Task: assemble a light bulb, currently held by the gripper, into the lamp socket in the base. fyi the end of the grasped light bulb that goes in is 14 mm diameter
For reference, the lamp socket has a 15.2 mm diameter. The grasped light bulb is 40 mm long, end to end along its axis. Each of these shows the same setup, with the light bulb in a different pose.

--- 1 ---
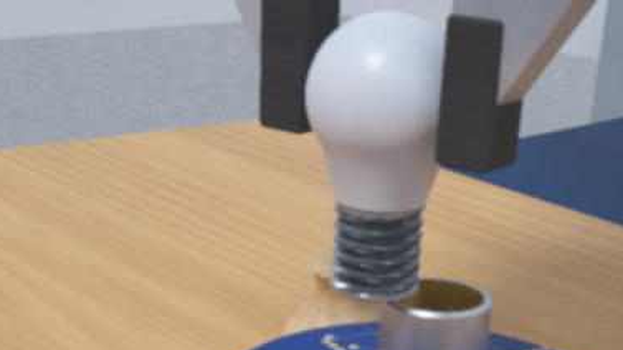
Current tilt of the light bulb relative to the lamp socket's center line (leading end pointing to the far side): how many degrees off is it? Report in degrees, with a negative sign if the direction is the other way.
0
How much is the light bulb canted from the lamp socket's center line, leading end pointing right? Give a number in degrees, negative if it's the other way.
0
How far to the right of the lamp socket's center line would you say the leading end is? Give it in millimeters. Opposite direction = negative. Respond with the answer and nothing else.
-10
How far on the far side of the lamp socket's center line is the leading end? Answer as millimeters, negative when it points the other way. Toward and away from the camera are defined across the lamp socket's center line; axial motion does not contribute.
-4
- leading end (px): (374, 287)
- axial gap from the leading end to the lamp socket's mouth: 2 mm

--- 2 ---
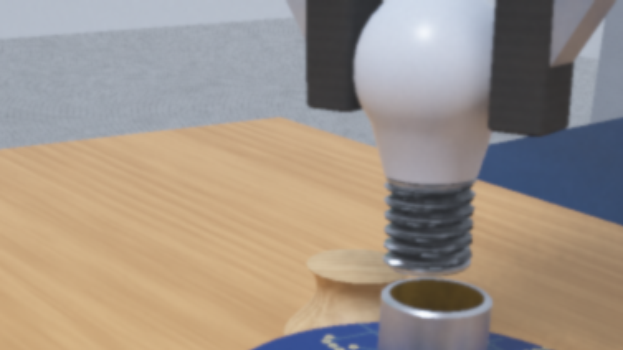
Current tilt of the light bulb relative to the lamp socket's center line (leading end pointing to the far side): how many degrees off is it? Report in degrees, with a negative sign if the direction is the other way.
-2
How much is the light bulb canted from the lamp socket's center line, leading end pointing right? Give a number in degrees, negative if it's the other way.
3
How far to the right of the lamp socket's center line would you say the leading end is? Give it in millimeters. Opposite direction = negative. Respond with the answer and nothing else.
-2
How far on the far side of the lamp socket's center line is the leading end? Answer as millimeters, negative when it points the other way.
-3
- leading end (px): (427, 264)
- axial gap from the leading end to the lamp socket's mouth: 6 mm

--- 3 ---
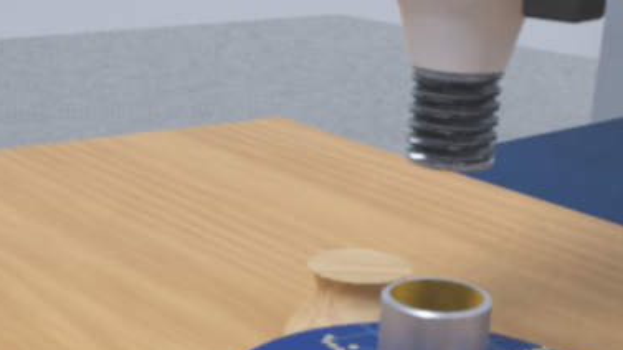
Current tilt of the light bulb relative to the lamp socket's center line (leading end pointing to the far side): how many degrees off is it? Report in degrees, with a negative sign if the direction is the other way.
0
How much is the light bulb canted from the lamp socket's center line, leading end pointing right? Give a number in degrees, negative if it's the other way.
0
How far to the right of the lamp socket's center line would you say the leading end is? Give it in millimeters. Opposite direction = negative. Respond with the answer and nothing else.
0
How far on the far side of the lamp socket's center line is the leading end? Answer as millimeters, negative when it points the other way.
0
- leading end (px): (449, 161)
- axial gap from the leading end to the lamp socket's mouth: 21 mm

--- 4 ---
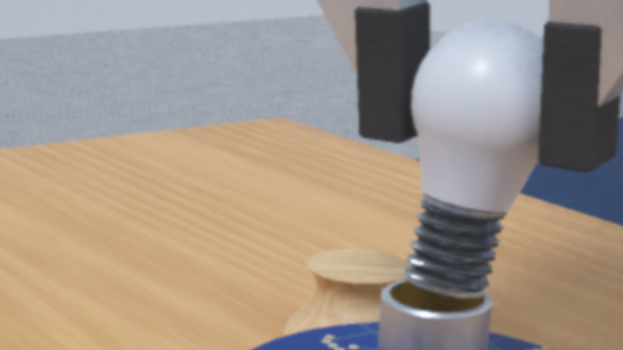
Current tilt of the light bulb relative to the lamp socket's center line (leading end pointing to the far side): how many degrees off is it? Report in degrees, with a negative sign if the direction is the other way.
-6
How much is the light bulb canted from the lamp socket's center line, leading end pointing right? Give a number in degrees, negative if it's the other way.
-8
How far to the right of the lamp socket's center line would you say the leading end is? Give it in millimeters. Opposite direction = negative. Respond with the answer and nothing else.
1
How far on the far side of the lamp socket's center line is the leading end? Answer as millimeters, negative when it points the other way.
1
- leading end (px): (444, 285)
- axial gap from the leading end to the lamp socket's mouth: 1 mm

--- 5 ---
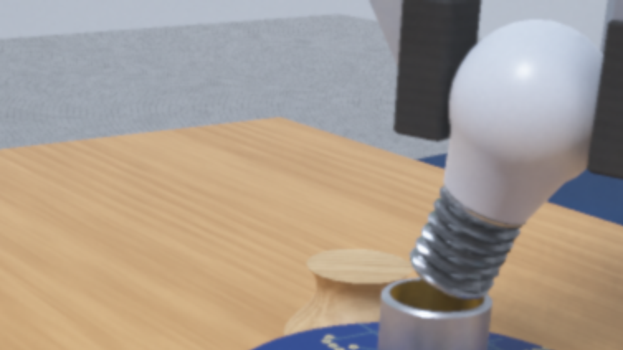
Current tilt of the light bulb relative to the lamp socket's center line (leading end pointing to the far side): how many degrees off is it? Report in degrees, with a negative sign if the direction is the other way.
8
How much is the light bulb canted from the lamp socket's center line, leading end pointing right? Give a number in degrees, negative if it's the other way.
-19
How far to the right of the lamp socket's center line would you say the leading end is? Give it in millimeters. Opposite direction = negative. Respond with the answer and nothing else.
2
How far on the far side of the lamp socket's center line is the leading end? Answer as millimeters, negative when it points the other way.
-2
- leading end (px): (448, 275)
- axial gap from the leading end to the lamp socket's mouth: 4 mm

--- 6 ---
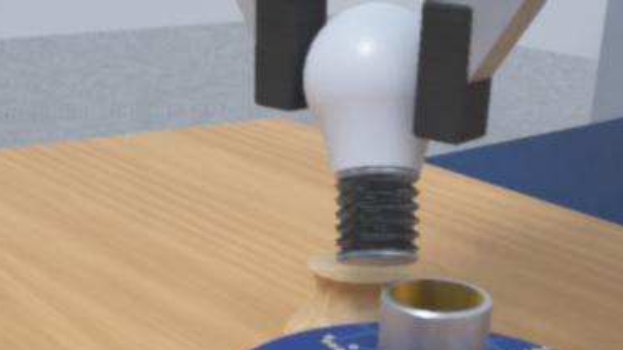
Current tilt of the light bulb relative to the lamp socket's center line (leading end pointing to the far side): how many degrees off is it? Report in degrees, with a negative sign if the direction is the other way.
-25
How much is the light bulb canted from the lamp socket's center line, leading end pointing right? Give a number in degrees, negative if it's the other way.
5
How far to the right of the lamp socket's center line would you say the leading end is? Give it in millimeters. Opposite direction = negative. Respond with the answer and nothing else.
-10
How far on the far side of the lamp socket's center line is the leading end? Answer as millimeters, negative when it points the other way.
3
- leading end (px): (377, 262)
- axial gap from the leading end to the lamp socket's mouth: 4 mm

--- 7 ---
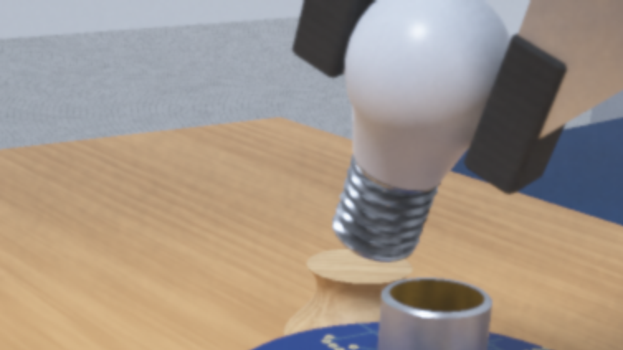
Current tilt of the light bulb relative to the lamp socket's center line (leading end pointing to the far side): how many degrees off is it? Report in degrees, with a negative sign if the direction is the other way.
19
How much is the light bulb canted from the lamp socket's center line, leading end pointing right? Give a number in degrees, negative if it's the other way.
-13
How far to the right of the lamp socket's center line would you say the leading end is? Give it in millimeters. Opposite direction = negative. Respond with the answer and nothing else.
-11
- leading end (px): (374, 235)
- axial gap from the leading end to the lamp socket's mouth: 9 mm

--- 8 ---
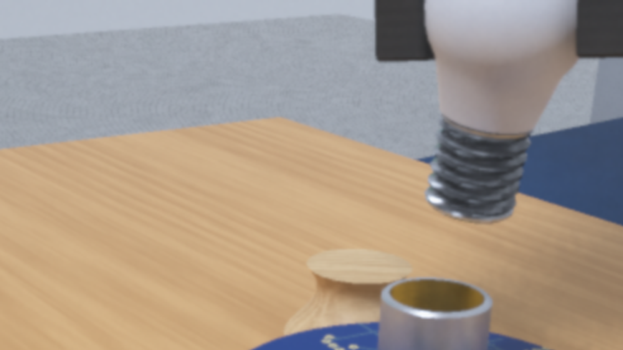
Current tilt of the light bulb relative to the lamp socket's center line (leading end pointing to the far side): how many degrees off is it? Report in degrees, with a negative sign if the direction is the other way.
7
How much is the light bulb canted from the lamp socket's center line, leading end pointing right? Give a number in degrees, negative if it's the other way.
-6
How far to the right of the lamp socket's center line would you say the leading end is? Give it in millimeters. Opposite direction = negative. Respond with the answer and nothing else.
4
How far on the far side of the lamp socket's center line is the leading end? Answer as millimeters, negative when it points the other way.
-2
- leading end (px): (468, 205)
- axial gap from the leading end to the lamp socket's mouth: 15 mm
